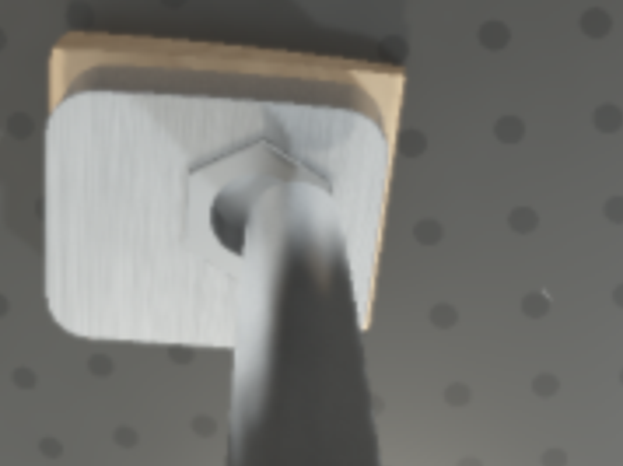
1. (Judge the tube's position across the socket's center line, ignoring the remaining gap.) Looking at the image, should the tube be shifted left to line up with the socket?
Yes
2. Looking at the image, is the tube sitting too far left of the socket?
No
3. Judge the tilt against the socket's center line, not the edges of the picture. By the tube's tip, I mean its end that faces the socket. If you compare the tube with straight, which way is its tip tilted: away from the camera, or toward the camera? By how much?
Away from the camera, 6 degrees
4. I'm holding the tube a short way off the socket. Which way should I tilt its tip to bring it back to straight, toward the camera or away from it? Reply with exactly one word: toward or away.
toward
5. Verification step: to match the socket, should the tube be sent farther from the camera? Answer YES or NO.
YES
